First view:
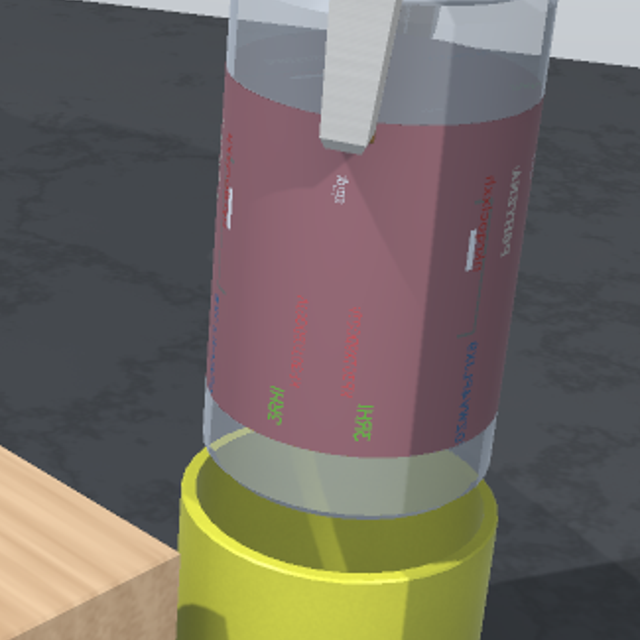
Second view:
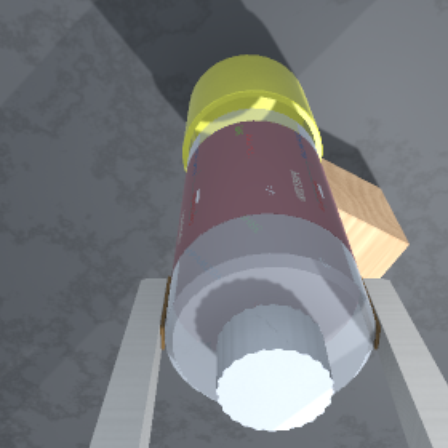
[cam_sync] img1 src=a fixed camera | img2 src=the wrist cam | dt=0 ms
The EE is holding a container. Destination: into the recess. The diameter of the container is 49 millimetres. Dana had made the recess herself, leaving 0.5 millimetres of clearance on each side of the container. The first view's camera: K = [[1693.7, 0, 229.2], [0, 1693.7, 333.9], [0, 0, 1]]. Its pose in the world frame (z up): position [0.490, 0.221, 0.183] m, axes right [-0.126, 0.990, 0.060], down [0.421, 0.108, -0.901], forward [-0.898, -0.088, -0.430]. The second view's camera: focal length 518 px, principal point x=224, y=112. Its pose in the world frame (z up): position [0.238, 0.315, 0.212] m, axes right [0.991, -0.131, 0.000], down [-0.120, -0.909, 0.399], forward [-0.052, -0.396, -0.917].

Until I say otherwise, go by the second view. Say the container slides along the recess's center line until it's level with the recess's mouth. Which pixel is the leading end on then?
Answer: x=251, y=155
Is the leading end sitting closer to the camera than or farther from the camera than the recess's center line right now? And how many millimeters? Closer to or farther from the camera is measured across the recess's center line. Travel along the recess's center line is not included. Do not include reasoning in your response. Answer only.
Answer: 0.2 mm closer
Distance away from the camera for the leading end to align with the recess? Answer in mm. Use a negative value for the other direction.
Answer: 0.2
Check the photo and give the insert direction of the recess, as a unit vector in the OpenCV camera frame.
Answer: [0.00, -0.40, 0.92]
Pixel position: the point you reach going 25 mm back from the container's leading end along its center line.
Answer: x=256, y=203
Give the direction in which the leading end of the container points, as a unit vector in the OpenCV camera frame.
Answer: [0.00, -0.40, 0.92]
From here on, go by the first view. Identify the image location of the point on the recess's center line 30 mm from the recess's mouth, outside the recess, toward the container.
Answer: x=355, y=336
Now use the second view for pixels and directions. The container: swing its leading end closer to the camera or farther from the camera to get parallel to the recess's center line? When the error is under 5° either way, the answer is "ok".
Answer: ok
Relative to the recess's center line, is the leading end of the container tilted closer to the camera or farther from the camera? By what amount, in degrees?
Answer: 0°
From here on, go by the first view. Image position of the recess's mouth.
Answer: x=339, y=492
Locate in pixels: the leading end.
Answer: x=345, y=450
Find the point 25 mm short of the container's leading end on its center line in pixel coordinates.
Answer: x=358, y=317
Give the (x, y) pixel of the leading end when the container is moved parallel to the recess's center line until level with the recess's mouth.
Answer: x=340, y=492
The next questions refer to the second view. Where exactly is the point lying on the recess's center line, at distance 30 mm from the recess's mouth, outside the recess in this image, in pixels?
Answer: x=256, y=198
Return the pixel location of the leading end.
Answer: x=252, y=166
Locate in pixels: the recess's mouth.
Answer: x=252, y=155
